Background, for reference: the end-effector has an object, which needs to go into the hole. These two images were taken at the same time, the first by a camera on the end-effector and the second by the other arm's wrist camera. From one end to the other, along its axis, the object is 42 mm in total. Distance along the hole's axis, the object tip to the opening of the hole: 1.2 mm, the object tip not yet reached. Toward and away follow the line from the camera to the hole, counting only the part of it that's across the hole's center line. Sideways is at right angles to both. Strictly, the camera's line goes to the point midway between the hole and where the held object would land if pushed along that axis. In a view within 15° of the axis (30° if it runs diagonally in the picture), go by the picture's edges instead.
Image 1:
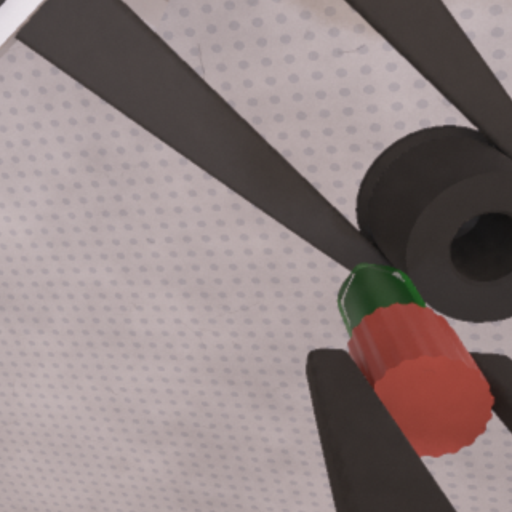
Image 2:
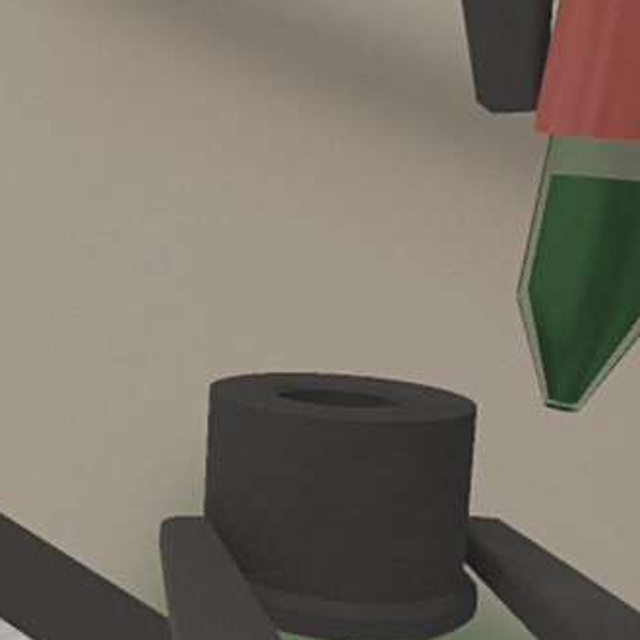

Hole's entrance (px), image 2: (337, 394)
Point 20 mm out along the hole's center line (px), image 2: (348, 220)
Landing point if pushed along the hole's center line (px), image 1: (360, 268)
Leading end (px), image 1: (362, 271)
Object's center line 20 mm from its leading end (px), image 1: (389, 326)
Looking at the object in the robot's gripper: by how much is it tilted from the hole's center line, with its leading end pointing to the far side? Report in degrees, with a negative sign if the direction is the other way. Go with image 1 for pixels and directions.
5
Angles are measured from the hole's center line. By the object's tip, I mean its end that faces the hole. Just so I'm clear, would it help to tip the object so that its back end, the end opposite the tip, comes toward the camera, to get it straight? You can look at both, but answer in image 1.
No
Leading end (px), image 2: (561, 408)
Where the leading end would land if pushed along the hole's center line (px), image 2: (560, 419)
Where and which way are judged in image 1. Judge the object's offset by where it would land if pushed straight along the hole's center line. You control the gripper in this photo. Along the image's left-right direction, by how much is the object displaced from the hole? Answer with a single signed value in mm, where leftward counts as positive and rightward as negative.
+18 mm
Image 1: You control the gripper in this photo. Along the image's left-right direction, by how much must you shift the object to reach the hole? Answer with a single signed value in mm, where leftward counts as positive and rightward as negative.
-18 mm
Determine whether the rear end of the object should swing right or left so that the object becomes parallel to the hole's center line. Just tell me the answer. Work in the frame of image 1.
Right
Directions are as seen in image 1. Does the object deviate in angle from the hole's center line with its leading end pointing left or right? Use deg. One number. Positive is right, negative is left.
4
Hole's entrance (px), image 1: (490, 249)
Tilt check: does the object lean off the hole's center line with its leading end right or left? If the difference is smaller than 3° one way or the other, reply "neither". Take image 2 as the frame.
Left
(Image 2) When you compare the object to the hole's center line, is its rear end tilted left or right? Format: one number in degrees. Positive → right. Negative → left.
6
